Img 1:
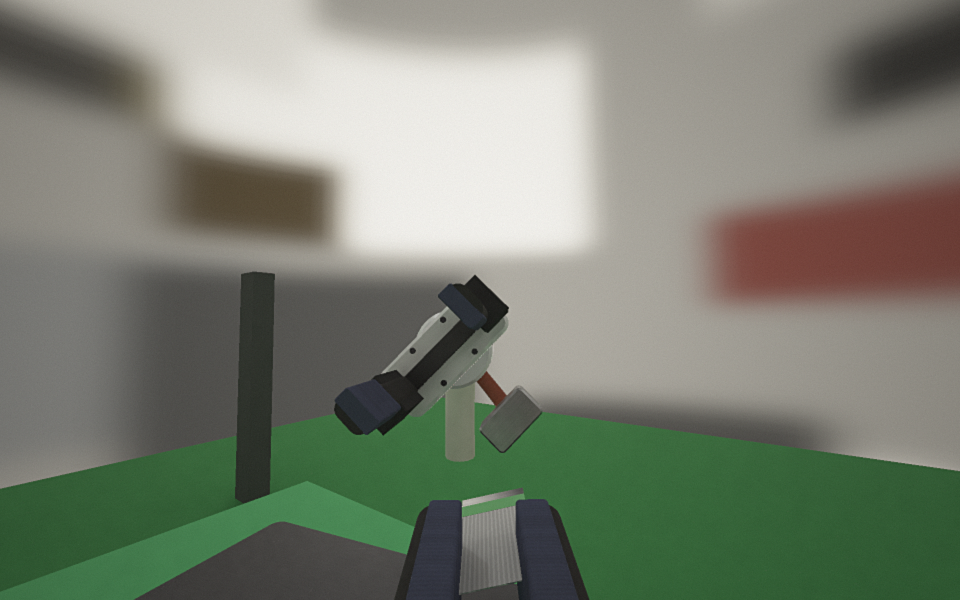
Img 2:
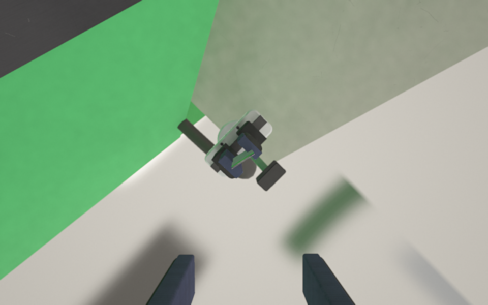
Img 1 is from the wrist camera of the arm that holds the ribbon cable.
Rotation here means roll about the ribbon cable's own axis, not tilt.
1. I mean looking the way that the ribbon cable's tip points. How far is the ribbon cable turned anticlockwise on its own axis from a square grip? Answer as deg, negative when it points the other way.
12

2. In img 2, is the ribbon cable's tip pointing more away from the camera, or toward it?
Toward
